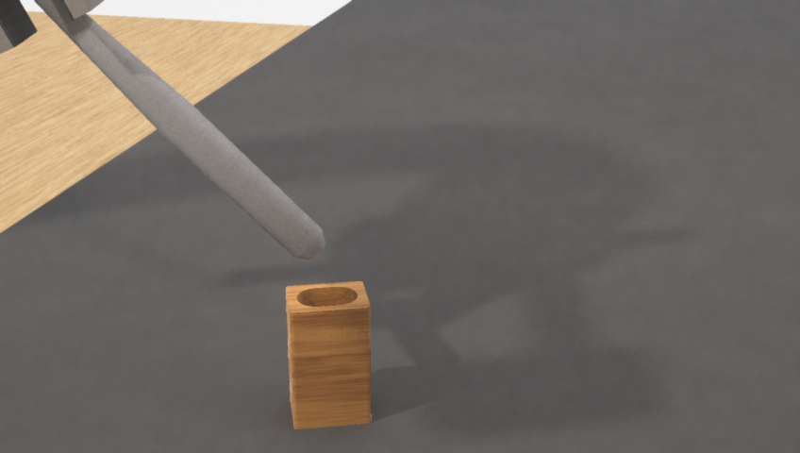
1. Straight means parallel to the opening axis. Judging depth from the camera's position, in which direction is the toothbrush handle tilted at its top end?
Toward the camera's position
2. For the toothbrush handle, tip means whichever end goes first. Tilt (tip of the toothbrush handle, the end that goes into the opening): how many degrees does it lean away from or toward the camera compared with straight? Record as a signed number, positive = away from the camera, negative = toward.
3.0°
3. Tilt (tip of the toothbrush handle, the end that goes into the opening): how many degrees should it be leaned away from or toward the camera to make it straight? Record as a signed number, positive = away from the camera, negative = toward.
-3.0°
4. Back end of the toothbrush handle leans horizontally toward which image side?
Left
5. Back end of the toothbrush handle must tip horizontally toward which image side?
Right
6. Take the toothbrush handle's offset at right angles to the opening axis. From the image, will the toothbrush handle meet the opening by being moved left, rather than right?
No
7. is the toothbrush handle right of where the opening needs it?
no
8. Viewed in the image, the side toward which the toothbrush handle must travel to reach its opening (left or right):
Right
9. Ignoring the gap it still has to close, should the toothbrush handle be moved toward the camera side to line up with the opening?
Yes
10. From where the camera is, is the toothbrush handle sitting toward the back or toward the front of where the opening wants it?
back
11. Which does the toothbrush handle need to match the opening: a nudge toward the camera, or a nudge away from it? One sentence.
It needs a nudge toward the camera.
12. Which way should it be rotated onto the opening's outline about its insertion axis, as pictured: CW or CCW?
CCW
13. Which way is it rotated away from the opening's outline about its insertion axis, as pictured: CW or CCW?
CW
